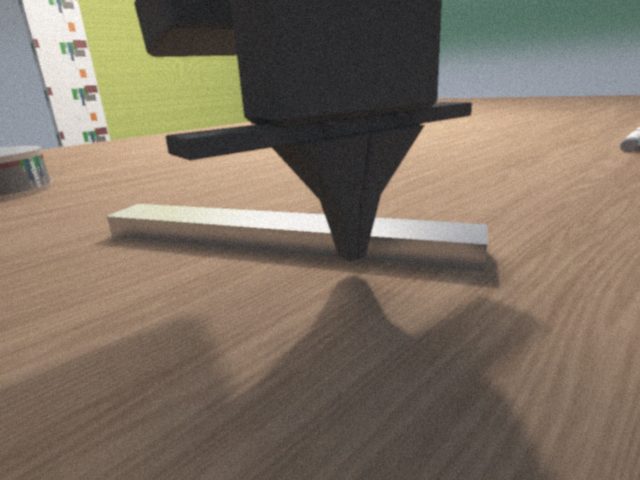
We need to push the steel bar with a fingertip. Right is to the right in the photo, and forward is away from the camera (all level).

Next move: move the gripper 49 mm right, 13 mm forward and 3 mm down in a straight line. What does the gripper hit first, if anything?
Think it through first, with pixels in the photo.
Path of the gripper's tip: (352, 257) to (460, 245)
Height above the table: 7 mm to 4 mm
After 10 mm, a finger hits the steel bar at (378, 236).
Answer: The steel bar
